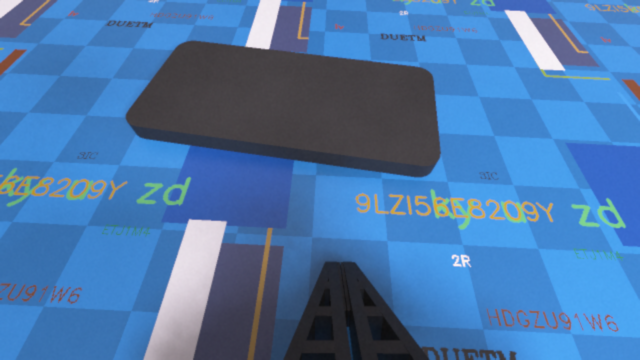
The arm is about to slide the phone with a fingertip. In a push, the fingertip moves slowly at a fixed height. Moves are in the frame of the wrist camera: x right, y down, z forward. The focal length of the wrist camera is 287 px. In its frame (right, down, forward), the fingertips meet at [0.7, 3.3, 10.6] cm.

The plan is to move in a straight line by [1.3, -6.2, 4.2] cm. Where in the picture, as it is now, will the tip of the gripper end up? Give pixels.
[360, 123]

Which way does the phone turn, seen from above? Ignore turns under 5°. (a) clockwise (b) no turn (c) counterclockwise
c

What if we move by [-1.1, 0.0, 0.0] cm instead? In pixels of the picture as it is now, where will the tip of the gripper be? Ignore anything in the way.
[309, 269]

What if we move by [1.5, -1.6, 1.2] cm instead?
[374, 220]

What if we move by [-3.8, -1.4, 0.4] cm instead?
[238, 229]
